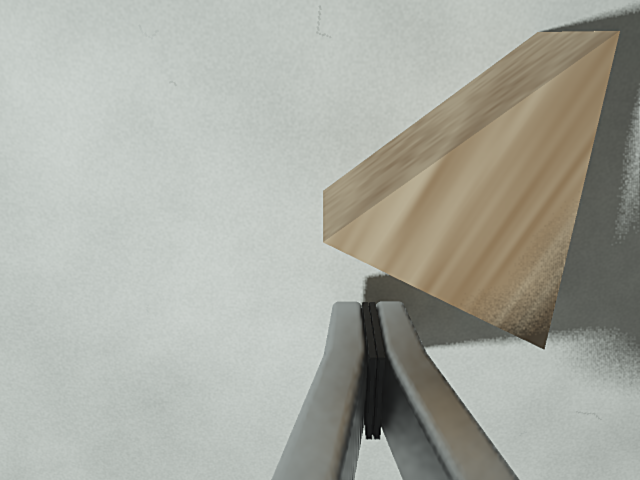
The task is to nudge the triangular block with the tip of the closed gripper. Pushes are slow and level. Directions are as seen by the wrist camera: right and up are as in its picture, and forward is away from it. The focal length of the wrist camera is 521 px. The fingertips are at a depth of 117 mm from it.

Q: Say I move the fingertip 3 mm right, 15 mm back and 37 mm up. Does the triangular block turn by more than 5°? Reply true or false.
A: true

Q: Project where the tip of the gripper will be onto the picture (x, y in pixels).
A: (386, 166)

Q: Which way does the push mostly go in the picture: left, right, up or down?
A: up

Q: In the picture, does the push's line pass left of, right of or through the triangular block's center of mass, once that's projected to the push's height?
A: Left of it

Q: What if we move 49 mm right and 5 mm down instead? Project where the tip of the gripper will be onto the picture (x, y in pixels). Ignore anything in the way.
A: (584, 362)

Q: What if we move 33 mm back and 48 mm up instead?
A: (385, 84)

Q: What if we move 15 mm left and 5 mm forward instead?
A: (301, 335)

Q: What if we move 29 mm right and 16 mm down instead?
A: (496, 408)

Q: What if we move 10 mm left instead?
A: (322, 339)
